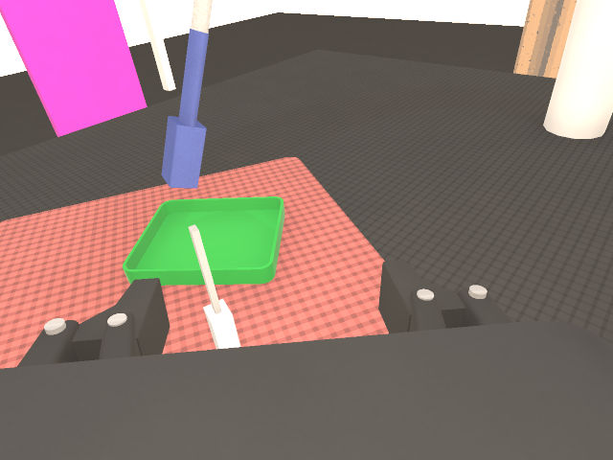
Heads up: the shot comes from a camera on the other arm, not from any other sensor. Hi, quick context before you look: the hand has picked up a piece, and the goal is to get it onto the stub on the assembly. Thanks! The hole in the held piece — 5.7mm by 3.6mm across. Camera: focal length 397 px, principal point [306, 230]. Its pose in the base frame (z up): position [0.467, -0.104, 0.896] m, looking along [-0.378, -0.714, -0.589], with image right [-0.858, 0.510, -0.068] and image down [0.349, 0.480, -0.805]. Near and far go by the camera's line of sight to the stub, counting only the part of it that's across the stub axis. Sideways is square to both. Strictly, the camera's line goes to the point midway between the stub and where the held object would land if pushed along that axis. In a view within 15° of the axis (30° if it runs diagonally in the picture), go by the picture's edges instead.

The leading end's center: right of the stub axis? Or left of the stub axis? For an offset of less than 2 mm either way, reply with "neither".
neither
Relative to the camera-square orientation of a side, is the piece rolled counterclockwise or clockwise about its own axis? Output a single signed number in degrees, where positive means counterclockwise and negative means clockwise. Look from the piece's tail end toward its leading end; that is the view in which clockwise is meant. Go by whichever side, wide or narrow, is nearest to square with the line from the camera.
19
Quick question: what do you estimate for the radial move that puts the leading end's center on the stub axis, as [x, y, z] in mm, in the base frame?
[0.0, 1.3, 0.0]
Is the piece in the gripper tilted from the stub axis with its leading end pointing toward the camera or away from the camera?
Toward
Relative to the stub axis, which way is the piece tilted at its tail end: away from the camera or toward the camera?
Away
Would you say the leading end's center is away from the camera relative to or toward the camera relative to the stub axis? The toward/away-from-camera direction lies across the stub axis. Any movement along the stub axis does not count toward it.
Away
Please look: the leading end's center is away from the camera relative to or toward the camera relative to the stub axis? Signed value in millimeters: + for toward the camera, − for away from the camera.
-1
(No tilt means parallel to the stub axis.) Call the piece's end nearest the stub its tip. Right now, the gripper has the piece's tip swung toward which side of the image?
Left
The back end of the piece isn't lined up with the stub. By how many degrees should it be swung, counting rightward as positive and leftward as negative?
-22°
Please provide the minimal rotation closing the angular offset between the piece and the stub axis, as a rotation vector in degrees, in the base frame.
[-1, 22, 0]
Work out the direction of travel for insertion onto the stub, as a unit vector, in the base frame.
[0.00, 0.00, -1.00]
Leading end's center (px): [179, 182]
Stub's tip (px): [193, 228]
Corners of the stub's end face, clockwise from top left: [188, 227], [195, 224], [198, 230], [191, 232]
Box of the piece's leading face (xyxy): [160, 175, 198, 188]
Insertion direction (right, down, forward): [0.07, 0.81, 0.59]
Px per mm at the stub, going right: 2.4
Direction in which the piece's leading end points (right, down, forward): [-0.25, 0.89, 0.39]
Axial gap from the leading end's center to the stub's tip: 23 mm
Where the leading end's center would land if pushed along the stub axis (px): [192, 227]
